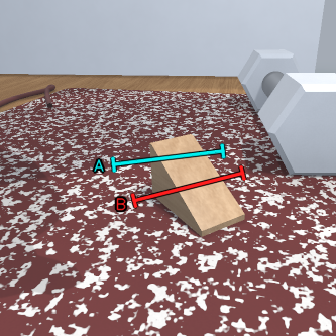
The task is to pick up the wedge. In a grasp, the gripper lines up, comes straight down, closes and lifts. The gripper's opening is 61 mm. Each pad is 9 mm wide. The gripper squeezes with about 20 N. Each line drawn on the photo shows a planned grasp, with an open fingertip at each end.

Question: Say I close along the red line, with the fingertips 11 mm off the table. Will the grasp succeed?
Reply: Yes.
